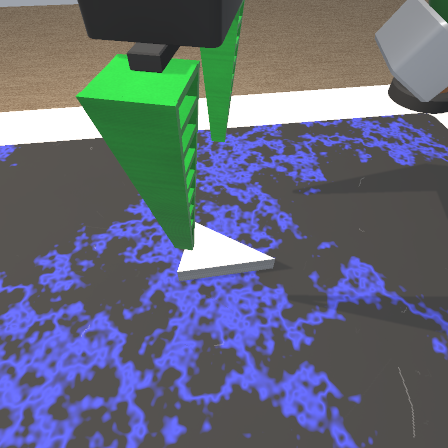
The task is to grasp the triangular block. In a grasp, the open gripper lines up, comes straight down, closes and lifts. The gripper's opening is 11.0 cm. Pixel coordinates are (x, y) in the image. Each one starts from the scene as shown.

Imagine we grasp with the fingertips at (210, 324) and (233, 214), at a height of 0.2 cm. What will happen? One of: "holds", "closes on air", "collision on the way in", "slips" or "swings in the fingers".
holds

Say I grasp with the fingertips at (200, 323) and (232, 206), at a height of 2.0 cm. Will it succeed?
No.

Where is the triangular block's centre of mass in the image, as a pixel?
(215, 254)

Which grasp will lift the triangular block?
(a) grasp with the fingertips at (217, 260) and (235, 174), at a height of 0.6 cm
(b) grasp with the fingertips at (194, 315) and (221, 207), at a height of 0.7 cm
(b)

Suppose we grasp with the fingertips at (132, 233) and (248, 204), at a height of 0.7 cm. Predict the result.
The fingers miss it, and close on air.

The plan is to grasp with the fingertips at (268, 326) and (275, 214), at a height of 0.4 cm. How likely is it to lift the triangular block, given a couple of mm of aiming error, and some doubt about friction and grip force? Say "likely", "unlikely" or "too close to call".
likely

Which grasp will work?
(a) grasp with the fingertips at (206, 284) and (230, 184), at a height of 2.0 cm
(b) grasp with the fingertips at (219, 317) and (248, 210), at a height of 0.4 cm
(b)
